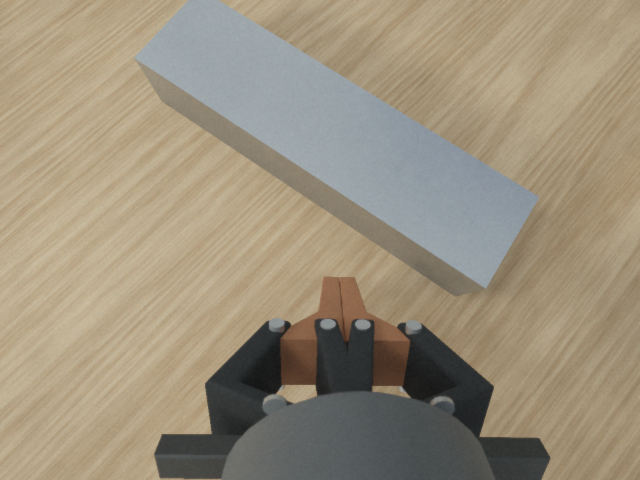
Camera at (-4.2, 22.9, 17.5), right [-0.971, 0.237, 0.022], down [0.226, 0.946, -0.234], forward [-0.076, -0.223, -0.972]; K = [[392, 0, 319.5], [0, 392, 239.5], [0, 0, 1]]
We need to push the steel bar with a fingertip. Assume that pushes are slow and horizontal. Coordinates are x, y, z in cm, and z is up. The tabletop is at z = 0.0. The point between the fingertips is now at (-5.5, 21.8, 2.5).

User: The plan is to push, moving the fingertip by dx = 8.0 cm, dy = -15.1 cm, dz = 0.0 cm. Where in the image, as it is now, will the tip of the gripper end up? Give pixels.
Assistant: (84, 10)

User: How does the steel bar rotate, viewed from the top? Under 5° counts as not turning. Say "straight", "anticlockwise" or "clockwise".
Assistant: straight

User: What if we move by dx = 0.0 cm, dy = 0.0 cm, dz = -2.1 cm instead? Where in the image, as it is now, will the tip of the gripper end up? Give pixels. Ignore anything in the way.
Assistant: (334, 301)
